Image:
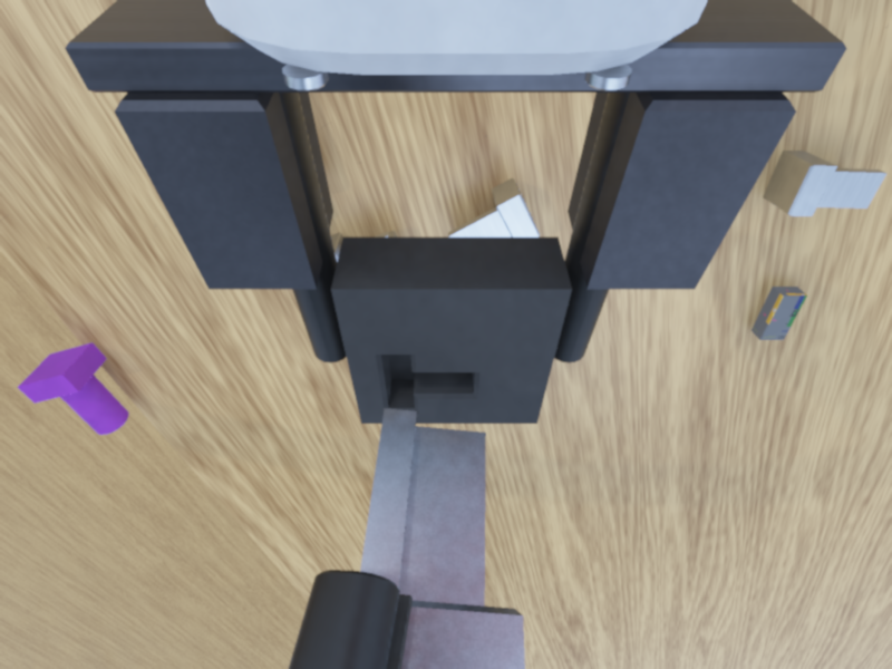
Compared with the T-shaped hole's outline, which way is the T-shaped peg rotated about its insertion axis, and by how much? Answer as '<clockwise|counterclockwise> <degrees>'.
clockwise 5
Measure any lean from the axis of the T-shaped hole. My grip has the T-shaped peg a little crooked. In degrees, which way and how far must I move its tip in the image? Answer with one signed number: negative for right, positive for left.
3°
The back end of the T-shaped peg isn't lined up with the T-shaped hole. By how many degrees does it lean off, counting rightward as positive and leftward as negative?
-3°
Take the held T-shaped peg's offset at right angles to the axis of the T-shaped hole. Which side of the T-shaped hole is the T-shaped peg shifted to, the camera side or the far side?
The camera side, 2 mm.
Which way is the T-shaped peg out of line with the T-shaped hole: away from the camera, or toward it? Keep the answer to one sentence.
It is out of line toward the camera.
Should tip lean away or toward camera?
away
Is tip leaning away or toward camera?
toward
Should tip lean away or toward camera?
away
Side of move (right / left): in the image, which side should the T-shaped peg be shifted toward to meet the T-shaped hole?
Left
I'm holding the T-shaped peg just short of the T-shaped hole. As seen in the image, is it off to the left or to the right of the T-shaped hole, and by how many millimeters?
To the right, 1 mm
